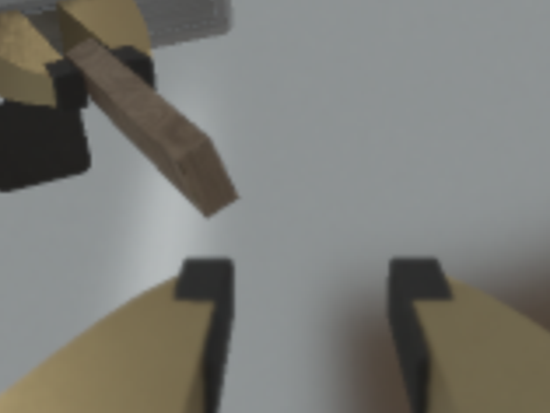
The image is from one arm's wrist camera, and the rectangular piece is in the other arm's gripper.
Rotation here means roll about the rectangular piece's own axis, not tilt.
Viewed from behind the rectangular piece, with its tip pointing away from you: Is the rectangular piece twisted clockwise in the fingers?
Yes

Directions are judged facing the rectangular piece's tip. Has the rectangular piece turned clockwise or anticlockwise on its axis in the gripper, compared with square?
Anticlockwise

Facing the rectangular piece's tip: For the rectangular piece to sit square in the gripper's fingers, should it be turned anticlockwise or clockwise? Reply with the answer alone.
Clockwise

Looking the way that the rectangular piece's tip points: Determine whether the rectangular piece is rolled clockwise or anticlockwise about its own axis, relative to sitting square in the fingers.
Clockwise
